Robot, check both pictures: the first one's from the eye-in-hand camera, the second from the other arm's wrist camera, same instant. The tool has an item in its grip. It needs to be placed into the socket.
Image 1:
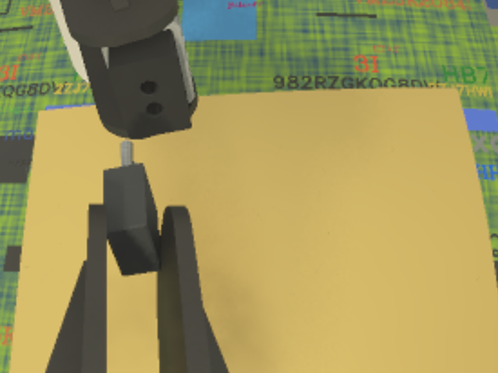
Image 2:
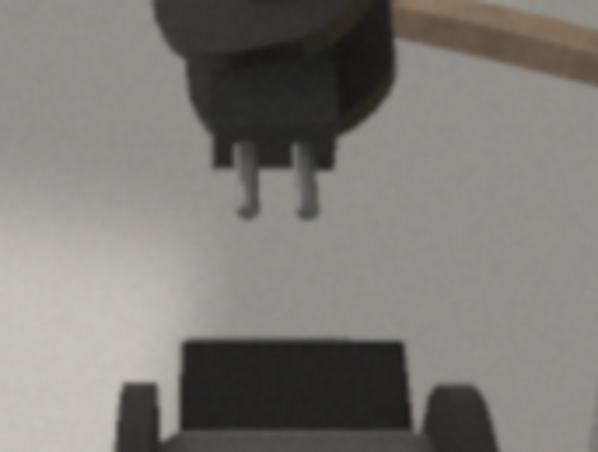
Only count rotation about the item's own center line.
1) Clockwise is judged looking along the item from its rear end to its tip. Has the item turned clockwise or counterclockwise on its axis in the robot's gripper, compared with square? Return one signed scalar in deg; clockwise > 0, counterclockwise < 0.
-17

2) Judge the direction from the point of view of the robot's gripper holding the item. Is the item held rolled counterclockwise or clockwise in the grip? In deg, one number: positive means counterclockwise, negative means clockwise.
17

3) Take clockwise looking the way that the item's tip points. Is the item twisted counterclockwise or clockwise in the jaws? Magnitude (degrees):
counterclockwise, 17°

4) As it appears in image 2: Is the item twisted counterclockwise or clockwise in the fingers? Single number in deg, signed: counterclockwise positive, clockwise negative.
-17
